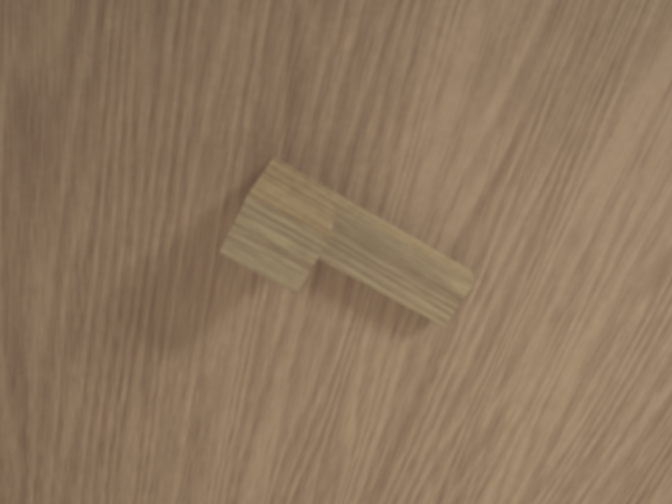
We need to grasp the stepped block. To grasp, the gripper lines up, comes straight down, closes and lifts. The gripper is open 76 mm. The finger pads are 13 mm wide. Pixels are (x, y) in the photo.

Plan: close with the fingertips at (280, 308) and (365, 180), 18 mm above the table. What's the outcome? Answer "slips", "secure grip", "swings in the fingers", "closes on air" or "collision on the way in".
secure grip
